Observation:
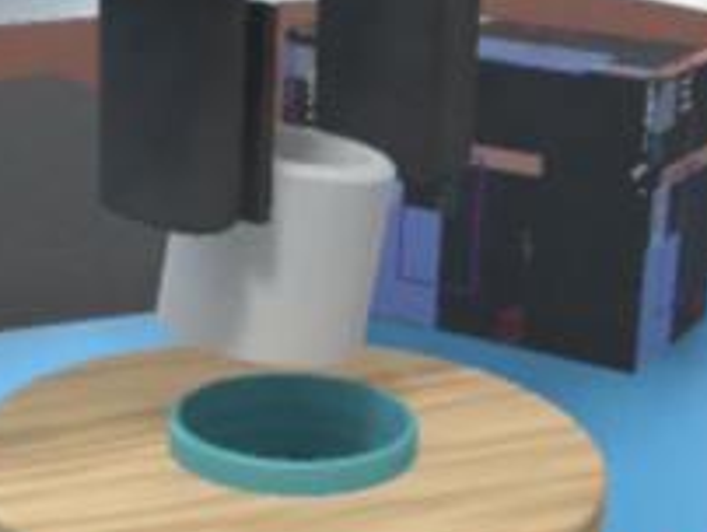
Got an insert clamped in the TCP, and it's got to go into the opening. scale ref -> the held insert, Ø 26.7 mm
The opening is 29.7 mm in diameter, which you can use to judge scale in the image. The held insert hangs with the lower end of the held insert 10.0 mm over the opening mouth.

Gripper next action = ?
Swing the insert's top 8 degrees left and 2 degrees toward the camera, pivoting on its bottom. Shift the insert 5 mm right and 4 mm toward the camera. Then guide it straight in.
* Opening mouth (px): (293, 415)
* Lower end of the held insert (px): (258, 329)
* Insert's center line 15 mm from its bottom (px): (279, 218)
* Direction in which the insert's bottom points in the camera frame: [-0.18, 0.95, 0.25]
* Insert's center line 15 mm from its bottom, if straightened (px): (262, 218)
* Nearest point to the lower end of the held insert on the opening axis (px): (296, 342)
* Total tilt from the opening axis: 9 degrees
